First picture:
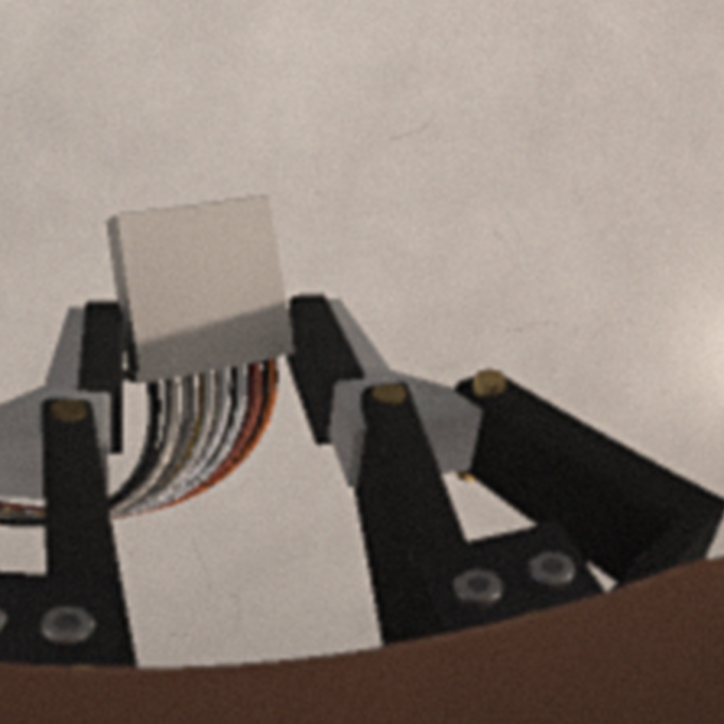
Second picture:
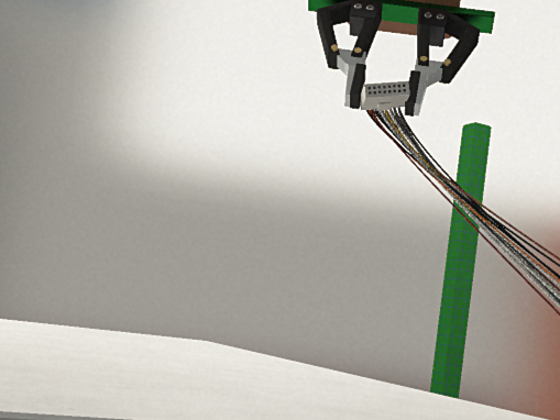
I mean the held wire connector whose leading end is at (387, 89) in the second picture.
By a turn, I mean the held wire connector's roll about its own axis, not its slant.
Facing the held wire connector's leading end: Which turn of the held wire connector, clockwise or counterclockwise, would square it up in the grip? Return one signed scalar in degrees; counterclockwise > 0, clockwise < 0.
-13.9
